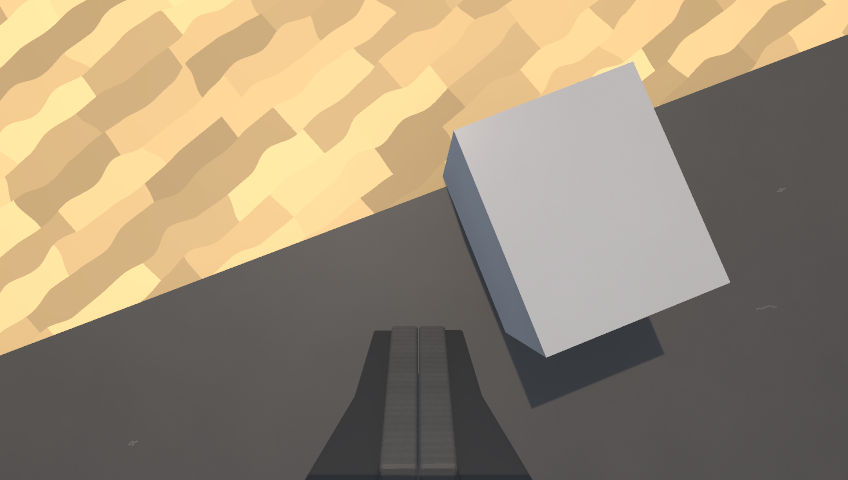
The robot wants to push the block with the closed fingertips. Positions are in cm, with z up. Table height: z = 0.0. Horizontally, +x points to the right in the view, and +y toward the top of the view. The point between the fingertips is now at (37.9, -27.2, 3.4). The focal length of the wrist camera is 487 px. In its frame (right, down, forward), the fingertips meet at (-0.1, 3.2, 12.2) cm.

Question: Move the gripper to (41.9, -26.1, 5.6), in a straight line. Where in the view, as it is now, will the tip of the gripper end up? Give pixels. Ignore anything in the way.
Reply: (607, 329)

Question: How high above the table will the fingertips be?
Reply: 5.6 cm

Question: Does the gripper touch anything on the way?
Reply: Yes.
